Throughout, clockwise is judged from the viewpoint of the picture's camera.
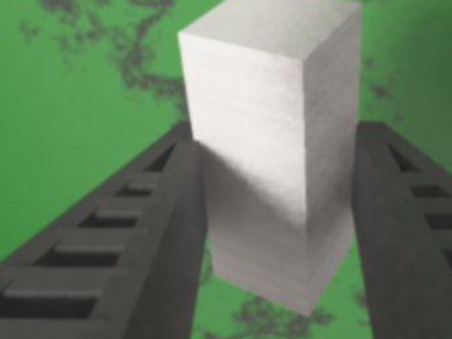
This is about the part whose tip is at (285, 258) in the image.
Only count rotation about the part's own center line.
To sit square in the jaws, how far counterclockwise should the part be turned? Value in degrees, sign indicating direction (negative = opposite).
+29
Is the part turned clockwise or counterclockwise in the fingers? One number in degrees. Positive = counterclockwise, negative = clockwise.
-29
